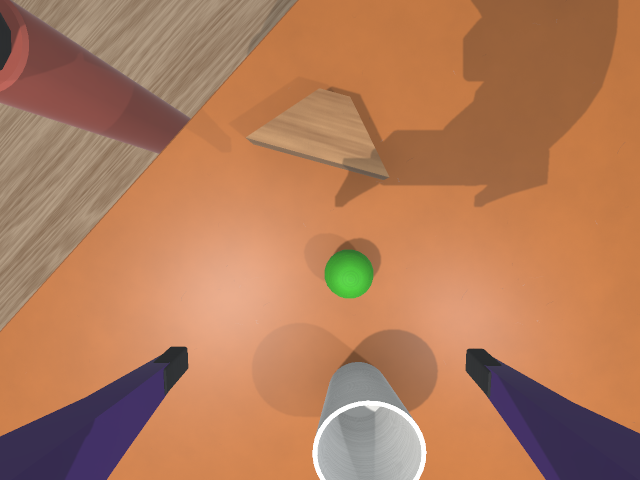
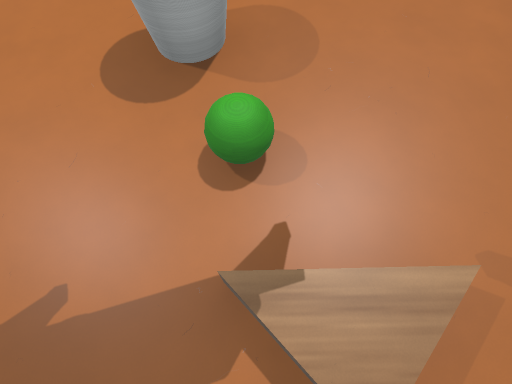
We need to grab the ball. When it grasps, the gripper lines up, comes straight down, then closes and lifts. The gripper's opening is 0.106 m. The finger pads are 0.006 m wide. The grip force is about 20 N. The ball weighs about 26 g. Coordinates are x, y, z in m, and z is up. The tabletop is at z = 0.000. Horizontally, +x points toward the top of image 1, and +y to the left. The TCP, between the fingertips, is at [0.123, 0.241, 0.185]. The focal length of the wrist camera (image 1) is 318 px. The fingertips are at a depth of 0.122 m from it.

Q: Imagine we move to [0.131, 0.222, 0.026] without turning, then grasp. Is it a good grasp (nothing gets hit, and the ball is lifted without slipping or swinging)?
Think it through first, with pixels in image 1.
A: Open fingertips: [287, 264] and [408, 264]
Their height above the table: 0.026 m
Way in: clear.
The fingers overlap it by 0.016 m from their tips.
Width at the pads: 0.040 m
Once gripped, the pads press on it about 20° from head-on.
Weight: about 26 g
Center of mass: [348, 273], 0.009 m horizontally from the middle of where it's gripped
The pads can hold that.
Answer: Yes.

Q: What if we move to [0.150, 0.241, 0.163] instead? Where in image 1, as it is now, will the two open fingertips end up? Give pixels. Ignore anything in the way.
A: [207, 276] and [446, 277]

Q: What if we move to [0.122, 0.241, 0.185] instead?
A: [188, 358] and [465, 361]

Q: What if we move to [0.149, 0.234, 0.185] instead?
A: [202, 291] and [486, 292]

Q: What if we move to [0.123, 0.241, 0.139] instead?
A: [225, 316] and [427, 317]

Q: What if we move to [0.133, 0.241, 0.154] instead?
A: [215, 305] and [437, 306]
